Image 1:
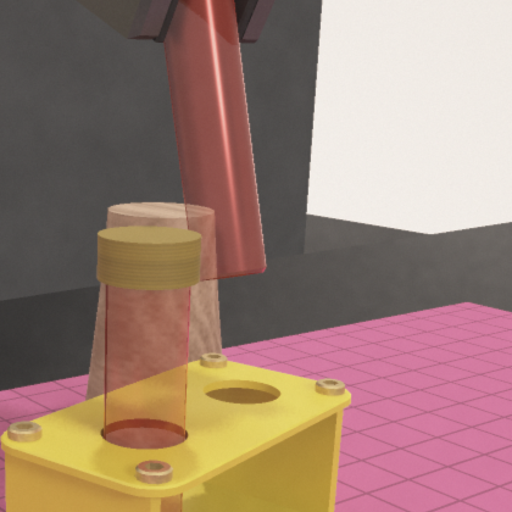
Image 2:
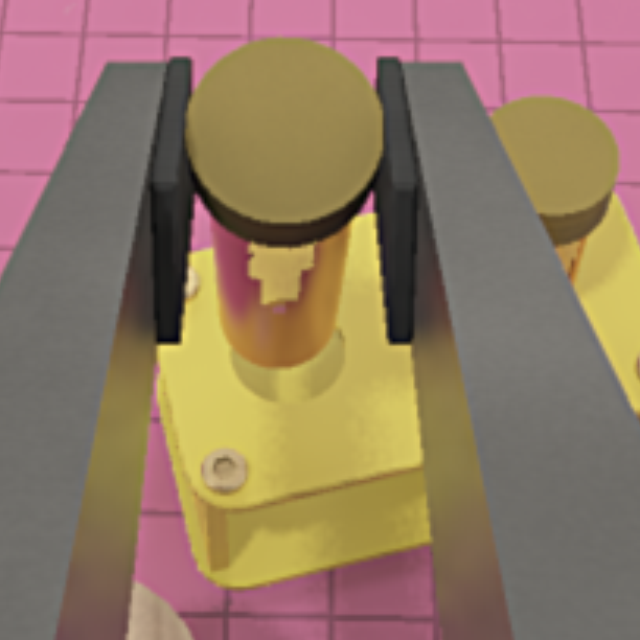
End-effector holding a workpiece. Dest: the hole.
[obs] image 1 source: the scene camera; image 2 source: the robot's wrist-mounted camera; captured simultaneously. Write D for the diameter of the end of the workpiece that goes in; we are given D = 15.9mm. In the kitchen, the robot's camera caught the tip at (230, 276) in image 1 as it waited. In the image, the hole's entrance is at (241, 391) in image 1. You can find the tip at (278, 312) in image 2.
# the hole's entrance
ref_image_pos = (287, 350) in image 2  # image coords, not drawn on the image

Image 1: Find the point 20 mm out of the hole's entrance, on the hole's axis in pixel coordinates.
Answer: (246, 303)
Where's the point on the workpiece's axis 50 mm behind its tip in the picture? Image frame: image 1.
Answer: (201, 42)
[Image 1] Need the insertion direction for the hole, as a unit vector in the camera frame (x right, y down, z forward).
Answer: [-0.02, 0.95, 0.32]
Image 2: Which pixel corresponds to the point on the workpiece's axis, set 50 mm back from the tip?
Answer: (282, 193)
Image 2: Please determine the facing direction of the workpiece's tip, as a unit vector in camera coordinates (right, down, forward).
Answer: [-0.01, 0.38, 0.92]
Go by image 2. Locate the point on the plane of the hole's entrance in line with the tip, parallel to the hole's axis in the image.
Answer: (278, 393)
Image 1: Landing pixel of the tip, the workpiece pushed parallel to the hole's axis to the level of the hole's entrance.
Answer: (225, 382)
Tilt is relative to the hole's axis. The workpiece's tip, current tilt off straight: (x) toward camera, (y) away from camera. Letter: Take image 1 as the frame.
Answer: x
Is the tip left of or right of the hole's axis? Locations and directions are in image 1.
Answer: Left
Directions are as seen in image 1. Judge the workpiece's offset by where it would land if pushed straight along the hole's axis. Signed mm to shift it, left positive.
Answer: -3.8 mm
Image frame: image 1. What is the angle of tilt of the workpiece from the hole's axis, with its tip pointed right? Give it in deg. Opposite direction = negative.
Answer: +10.2
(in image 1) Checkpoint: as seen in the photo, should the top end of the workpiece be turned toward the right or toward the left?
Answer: right
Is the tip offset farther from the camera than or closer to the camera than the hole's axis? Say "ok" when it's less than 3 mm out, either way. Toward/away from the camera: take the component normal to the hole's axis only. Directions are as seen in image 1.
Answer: Farther
